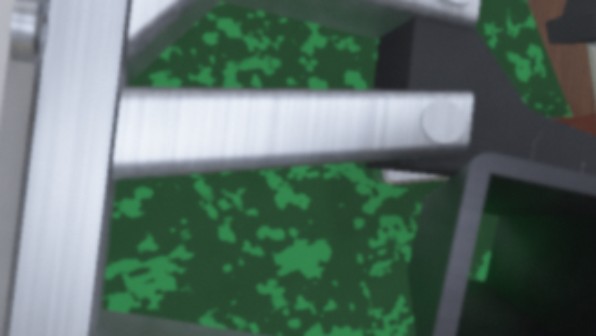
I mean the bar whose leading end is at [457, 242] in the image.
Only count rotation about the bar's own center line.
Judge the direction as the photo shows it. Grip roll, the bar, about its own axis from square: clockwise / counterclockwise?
Clockwise
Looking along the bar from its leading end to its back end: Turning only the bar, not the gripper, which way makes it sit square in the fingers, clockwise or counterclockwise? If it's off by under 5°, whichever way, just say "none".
Clockwise
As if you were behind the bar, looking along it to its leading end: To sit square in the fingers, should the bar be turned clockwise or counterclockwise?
Counterclockwise
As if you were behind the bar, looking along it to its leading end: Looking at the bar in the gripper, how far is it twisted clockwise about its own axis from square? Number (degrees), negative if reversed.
6
